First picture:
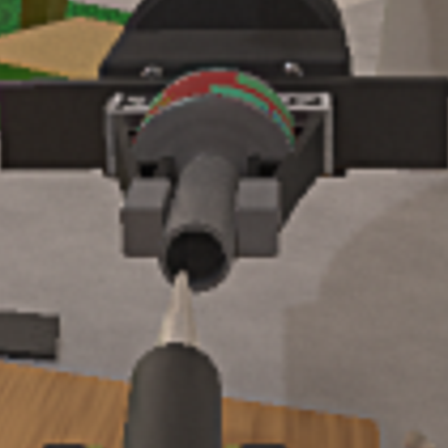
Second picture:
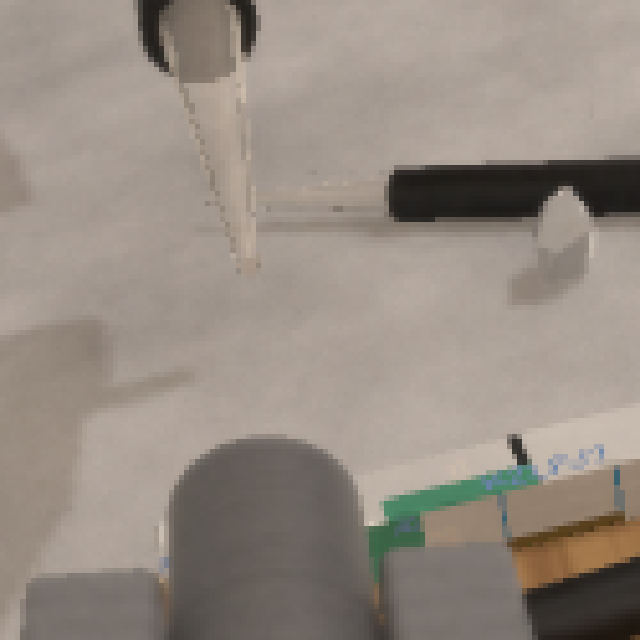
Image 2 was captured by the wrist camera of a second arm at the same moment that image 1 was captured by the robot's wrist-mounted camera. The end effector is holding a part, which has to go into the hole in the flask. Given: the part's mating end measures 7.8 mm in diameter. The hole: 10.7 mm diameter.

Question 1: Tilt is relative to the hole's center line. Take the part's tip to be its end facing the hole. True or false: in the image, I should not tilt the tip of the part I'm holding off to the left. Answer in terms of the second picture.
False
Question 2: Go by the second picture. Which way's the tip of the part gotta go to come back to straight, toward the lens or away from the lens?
Toward
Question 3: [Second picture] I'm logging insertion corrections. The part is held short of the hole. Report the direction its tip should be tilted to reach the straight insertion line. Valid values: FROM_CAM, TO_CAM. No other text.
TO_CAM
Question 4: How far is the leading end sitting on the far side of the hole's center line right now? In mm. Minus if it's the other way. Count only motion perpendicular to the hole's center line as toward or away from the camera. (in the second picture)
-6
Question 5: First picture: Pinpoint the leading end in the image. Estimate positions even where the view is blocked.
(181, 277)
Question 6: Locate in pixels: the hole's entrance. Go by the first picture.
(195, 258)
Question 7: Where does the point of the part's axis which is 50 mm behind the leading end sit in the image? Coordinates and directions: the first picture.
(175, 394)
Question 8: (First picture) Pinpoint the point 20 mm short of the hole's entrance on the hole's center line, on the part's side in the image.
(187, 297)
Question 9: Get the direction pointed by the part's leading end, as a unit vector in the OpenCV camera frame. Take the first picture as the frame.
[-0.01, -0.31, 0.95]
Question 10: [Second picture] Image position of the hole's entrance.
(264, 520)
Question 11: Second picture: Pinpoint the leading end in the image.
(248, 266)
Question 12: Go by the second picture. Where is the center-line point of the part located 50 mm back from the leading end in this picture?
(196, 13)
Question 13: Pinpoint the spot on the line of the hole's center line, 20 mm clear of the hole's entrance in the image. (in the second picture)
(252, 369)
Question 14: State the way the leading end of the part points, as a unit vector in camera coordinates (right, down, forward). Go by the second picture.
[0.13, 0.65, -0.75]
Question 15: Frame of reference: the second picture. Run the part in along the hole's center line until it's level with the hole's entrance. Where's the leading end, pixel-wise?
(263, 449)
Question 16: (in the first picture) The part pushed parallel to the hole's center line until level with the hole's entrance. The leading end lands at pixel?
(193, 228)
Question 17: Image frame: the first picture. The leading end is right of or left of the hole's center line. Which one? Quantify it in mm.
left, 2 mm
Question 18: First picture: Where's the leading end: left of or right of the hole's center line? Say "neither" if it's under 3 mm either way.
neither
